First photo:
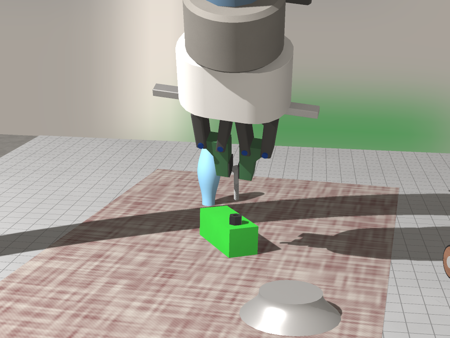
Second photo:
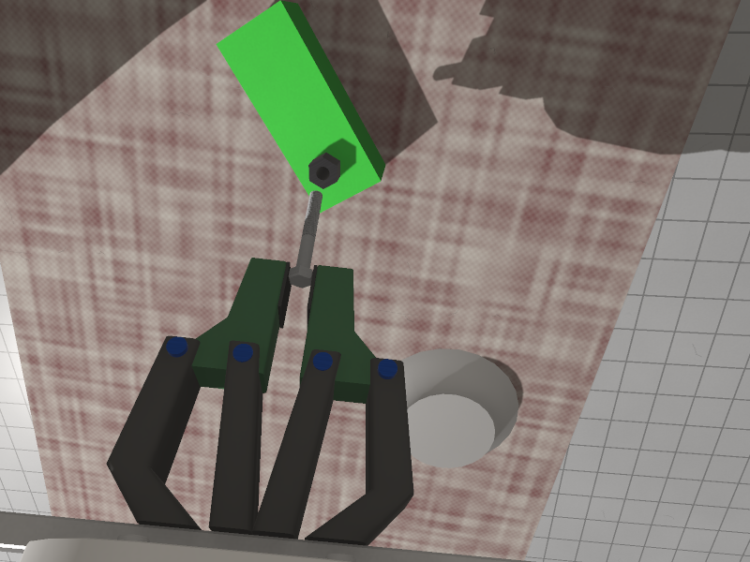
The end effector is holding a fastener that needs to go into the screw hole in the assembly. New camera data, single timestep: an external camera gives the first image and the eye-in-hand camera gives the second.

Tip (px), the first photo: [236, 198]
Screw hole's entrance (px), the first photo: [235, 215]
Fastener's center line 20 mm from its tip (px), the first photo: [236, 179]
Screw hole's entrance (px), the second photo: [322, 173]
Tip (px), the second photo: [316, 194]
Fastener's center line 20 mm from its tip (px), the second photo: [307, 245]
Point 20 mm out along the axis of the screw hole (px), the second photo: [310, 190]
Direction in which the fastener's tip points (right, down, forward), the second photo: [0.07, -0.80, 0.59]
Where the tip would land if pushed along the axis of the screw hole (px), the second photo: [324, 182]
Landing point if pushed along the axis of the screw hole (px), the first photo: [236, 216]

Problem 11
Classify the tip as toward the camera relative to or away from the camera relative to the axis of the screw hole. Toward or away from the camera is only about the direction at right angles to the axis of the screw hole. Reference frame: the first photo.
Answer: Toward

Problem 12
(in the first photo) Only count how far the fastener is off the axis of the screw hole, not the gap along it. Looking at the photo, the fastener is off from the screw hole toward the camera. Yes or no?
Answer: Yes

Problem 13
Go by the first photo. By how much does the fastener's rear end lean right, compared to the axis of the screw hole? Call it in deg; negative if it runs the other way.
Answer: -1.4

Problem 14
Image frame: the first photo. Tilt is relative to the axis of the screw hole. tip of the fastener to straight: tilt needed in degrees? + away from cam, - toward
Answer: -28.3°

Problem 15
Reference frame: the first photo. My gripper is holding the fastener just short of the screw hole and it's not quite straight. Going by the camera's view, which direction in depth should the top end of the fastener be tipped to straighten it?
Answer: Away from the camera

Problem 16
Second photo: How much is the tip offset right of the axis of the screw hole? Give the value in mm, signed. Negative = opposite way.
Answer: +0.5

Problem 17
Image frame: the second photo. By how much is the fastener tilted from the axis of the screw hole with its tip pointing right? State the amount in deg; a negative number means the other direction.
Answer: -1.0
